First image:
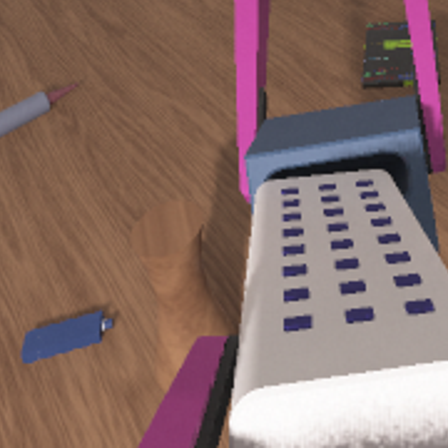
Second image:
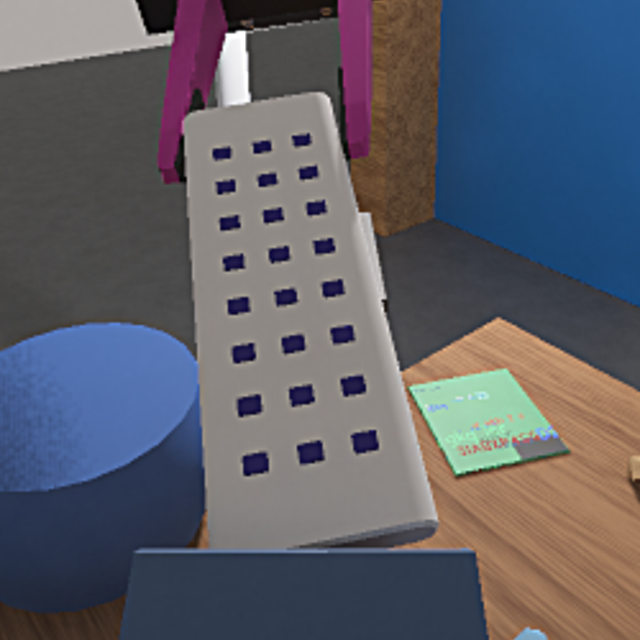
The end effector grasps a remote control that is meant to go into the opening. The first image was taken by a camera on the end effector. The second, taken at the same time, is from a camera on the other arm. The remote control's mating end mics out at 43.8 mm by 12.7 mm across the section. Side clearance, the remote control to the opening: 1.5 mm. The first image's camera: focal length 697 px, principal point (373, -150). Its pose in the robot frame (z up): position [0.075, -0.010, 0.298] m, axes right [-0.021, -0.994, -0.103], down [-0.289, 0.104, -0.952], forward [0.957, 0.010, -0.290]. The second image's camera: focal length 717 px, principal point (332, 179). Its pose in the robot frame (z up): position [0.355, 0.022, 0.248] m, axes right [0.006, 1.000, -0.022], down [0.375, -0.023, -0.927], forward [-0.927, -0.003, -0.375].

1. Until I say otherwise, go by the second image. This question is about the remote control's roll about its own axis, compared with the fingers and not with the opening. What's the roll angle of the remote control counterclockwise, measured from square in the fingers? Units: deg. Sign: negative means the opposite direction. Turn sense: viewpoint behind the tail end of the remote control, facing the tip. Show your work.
Across its tip, its midline runs from (216, 577) to (435, 531)
Square in the fingers, that would run from (219, 579) to (435, 528)
So it's rolled about 6° counterclockwise
Final answer: +6

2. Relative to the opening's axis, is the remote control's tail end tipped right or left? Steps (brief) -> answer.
Tip at (327, 554)
50 mm back along its center line: (290, 322)
If it were straight, that would be at (325, 330)
The difference has a component of 34.8 px left
At about 4.23 px/mm, that's 34.8 / 4.23 = 8.2 mm
Its tail end leans asin(8.2 / 50) = 9° that way, so its tip points right
Final answer: Left

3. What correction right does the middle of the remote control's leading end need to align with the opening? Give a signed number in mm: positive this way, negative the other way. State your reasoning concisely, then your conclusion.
Tip at (327, 554), opening at (307, 574)
Gap along the axis ≈ 3.7 mm
Pushed straight in, it lands at (327, 575)
Its miss has a component of 20.1 px right
Scale that way ≈ 5.41 px/mm
Offset = 20.1 / 5.41 = 3.7 mm
Final answer: -3.7

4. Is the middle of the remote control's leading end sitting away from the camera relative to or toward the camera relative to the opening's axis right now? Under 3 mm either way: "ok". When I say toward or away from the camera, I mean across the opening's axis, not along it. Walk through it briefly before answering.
The second image: tip at (327, 554), opening at (307, 574)
The first image: tip at (325, 195), opening at (337, 187)
Let g be the gap along the axis, d the offset away from the second image's camera, and s the offset to the right in the second image
s ≈ 3.7 mm
In the second image it looks 3.4 mm out along the axis: 0.95 g - 0.3 d = 3.4
In the first image it looks 2.9 mm out along the axis: 0.36 g + 0.89 d + 0.29 s = 2.9
Solving: g = 3.7 mm, d = 0.5 mm
Final answer: ok

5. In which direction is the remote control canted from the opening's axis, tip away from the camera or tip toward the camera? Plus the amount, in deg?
Away, 5°

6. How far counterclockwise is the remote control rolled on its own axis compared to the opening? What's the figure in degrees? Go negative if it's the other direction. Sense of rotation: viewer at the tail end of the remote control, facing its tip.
-6

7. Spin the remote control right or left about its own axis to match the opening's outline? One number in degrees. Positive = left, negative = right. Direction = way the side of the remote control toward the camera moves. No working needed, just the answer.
-6
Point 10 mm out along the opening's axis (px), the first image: (334, 200)
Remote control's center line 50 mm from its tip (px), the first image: (338, 252)
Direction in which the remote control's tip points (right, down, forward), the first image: [-0.13, 0.20, 0.97]
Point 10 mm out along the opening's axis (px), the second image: (308, 518)
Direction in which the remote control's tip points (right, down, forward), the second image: [0.18, 0.75, -0.64]
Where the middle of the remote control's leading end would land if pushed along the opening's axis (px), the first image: (326, 190)

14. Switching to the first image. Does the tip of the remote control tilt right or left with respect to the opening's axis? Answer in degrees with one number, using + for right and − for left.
-7

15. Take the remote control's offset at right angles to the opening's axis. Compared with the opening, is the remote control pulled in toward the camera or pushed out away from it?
Pushed out
